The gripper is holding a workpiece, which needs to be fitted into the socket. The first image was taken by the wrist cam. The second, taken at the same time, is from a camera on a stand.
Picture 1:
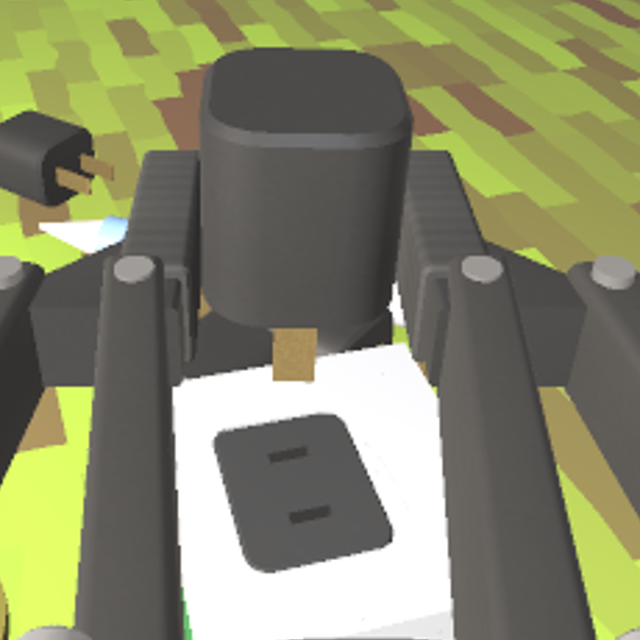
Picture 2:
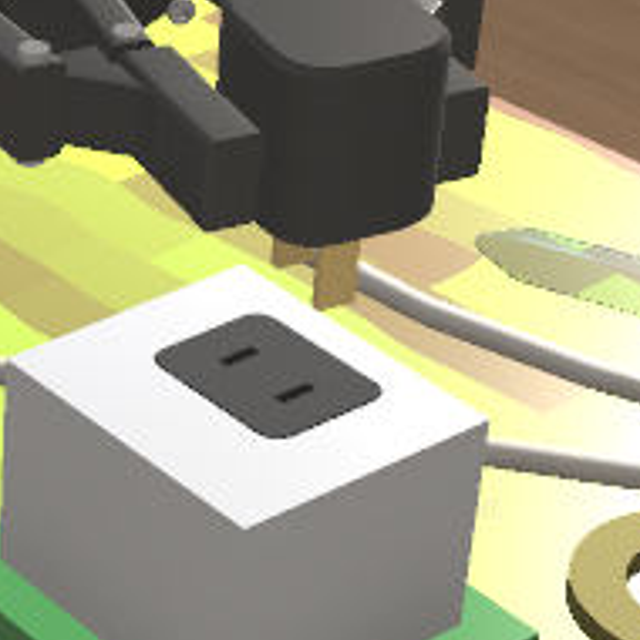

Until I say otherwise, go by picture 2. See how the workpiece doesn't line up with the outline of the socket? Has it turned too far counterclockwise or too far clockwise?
clockwise
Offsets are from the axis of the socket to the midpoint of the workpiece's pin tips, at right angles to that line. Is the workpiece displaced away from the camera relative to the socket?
No
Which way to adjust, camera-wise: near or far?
Far.
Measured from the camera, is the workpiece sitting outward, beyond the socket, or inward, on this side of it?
Inward
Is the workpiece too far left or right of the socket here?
right
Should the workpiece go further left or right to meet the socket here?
left
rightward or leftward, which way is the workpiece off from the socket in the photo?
rightward
